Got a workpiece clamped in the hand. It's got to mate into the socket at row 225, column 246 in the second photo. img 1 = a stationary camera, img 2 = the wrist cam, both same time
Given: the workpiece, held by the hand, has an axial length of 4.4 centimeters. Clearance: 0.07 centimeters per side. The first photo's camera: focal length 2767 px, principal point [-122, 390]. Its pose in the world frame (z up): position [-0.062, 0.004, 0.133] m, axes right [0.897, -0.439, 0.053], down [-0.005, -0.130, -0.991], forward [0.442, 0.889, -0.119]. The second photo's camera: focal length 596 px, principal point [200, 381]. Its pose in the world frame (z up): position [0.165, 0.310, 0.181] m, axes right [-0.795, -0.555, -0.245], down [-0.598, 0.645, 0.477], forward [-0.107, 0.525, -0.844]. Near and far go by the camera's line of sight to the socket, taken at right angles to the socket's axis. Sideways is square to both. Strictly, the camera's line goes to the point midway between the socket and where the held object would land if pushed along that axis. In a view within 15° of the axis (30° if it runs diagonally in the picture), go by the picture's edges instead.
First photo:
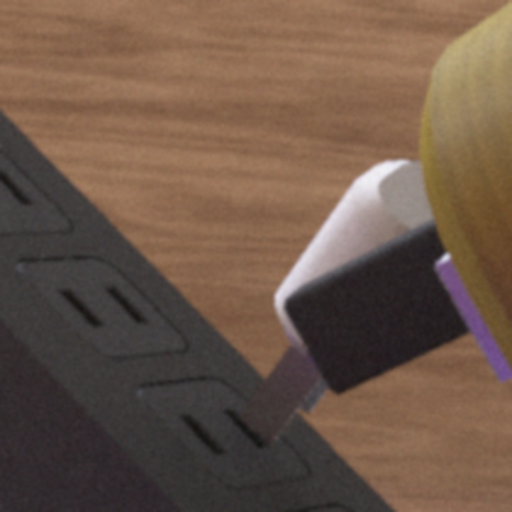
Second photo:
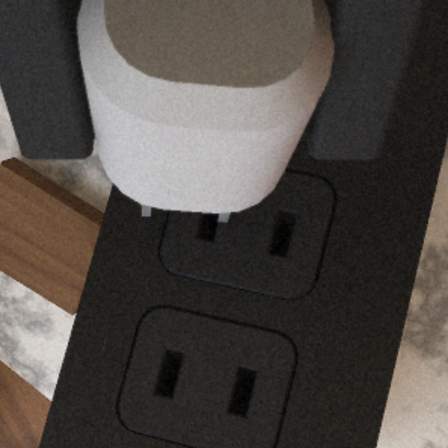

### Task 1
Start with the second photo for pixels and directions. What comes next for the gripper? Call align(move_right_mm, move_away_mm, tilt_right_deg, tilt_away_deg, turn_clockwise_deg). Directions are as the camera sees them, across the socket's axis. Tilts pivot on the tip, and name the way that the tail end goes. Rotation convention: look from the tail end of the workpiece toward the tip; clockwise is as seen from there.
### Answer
align(9.1, -5.4, -11, 4, 12)
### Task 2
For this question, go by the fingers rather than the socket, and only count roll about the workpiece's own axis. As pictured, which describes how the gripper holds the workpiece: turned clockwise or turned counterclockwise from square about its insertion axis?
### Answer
It's held turned clockwise from square.
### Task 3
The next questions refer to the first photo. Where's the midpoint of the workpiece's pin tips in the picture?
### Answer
[274, 415]
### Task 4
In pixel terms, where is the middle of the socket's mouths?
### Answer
[225, 431]
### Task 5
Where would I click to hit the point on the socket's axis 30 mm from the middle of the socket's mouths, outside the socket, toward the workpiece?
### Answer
[346, 278]
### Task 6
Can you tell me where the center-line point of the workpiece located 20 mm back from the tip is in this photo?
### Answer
[343, 321]
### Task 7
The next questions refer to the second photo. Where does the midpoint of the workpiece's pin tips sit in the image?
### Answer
[185, 201]
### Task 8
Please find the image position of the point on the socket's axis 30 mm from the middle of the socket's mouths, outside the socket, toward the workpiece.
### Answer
[235, 130]
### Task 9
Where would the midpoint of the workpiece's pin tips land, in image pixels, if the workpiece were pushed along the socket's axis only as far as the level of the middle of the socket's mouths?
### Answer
[187, 208]
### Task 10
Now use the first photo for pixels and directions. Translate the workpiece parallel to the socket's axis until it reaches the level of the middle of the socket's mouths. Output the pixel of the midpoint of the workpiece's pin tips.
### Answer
[263, 429]
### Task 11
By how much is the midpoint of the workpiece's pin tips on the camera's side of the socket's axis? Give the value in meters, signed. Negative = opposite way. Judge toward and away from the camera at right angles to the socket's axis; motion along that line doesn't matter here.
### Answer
-0.010
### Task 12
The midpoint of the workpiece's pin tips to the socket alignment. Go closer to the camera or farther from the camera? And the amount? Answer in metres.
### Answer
0.010 m closer
